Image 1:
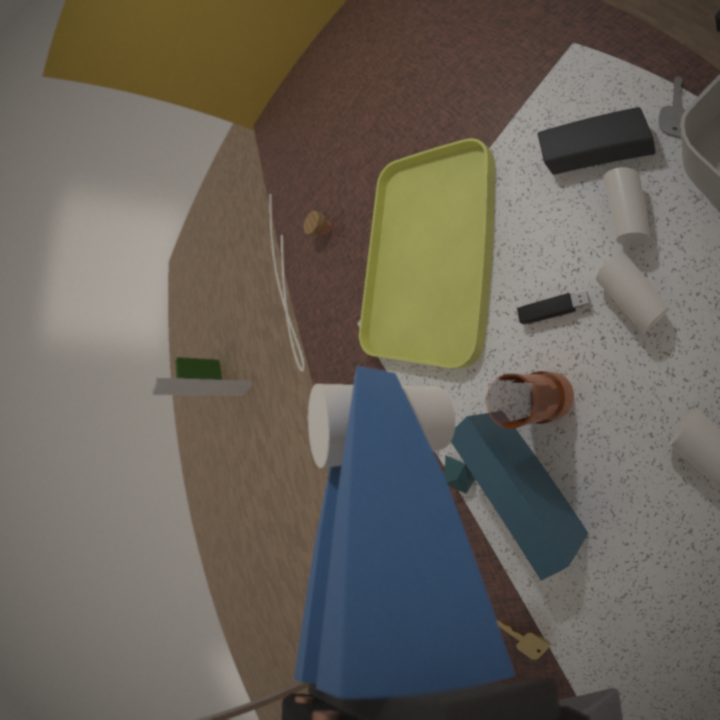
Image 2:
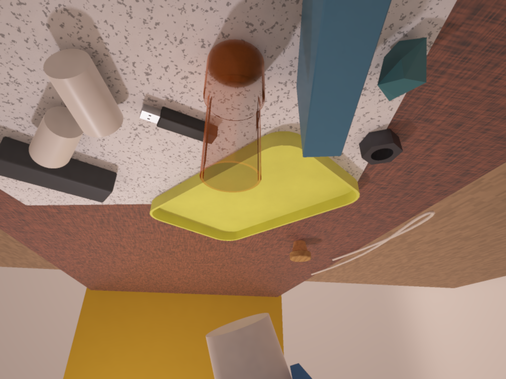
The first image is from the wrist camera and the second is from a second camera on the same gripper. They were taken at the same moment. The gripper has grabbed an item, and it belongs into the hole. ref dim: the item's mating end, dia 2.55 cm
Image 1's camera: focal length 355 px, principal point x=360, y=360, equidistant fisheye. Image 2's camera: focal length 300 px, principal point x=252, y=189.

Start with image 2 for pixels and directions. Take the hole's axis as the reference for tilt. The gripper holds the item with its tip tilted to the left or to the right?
The tip is tilted to the left.

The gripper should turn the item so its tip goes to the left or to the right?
So the tip goes to the right.

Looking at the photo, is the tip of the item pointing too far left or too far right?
It's pointing too far left.

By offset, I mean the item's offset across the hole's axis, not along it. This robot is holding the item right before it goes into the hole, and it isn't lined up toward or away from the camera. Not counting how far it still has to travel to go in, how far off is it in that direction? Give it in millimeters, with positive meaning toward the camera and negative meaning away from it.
+1.5 mm

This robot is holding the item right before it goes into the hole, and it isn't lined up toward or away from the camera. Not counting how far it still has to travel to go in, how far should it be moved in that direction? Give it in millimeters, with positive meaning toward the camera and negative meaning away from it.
-1.5 mm

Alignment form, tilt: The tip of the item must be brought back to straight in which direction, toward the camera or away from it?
The tip must be brought back 11° away from the camera.

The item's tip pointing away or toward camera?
toward

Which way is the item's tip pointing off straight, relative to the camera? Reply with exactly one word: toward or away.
toward

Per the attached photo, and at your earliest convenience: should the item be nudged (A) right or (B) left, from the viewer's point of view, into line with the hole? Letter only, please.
B

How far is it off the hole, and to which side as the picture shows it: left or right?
4.9 mm to the right
